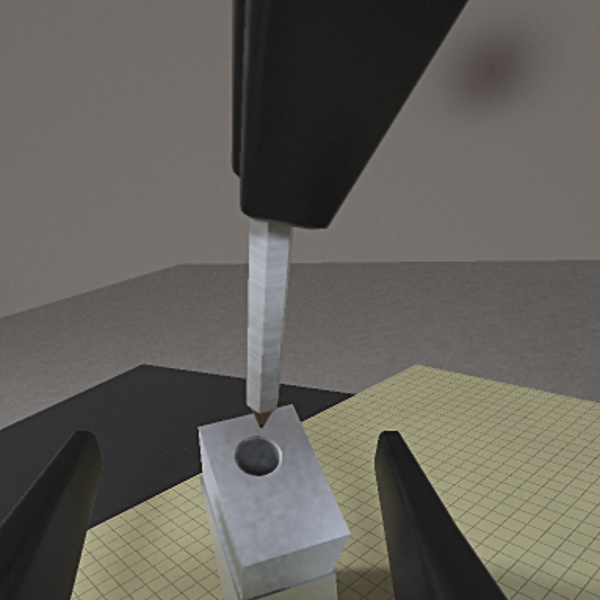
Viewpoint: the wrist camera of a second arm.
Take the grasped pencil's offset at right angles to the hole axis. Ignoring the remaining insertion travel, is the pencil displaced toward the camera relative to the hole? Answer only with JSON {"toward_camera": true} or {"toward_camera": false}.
{"toward_camera": false}
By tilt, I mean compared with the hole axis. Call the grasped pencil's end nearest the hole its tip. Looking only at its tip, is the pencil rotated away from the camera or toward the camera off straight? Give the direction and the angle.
Toward the camera, 5°
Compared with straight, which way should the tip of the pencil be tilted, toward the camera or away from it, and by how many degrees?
Away from the camera, 5°
